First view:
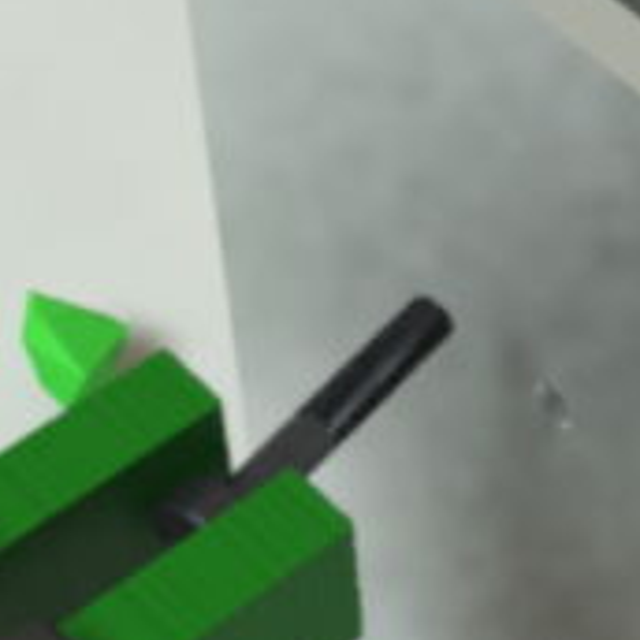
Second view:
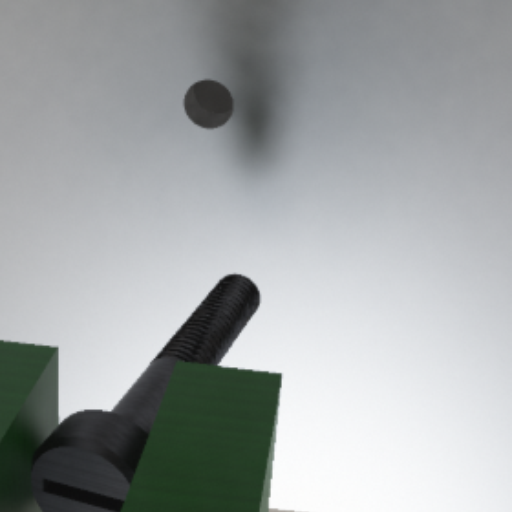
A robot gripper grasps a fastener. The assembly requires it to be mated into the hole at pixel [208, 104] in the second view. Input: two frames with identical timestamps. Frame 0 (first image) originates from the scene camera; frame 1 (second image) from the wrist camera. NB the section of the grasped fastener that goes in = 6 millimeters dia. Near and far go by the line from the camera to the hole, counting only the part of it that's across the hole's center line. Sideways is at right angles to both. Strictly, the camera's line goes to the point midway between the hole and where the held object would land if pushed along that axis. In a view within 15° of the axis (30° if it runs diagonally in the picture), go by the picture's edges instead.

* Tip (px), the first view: (433, 315)
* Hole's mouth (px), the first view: (553, 405)
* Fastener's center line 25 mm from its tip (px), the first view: (287, 458)
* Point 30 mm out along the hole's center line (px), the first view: (352, 549)
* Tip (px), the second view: (238, 294)
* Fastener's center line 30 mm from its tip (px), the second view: (132, 432)
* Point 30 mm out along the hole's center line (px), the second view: (160, 184)
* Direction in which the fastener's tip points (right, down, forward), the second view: [0.28, -0.41, 0.87]
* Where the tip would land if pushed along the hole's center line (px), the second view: (250, 256)
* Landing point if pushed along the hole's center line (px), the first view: (513, 261)

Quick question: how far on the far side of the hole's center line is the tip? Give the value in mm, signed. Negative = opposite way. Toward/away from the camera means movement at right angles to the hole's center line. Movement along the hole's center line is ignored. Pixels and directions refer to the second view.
17.1

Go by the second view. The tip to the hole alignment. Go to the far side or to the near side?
Near side

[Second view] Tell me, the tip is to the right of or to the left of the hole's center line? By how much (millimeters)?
Right, 12.3 mm

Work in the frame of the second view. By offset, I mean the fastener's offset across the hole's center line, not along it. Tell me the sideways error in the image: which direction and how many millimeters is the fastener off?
Right, 12.3 mm

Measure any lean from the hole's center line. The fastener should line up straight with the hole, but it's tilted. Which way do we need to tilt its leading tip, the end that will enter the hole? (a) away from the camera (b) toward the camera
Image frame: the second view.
a

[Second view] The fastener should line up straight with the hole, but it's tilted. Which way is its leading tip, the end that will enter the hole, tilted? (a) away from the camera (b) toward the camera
b
